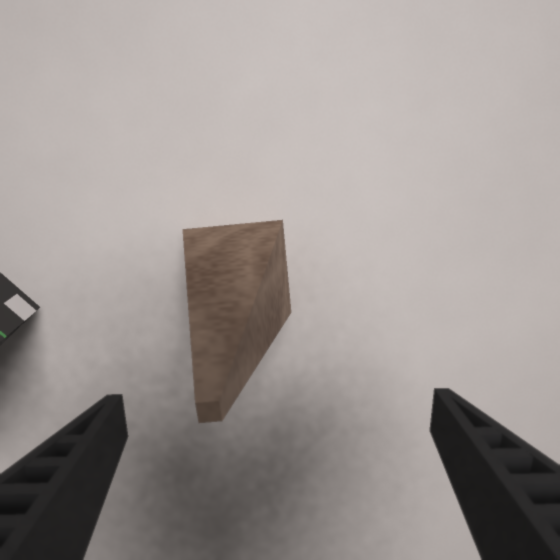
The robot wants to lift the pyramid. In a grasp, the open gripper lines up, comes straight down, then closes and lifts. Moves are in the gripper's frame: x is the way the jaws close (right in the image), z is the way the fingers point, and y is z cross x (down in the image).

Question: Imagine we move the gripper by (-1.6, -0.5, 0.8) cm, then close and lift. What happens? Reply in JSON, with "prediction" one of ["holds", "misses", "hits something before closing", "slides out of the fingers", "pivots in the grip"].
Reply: {"prediction": "holds"}
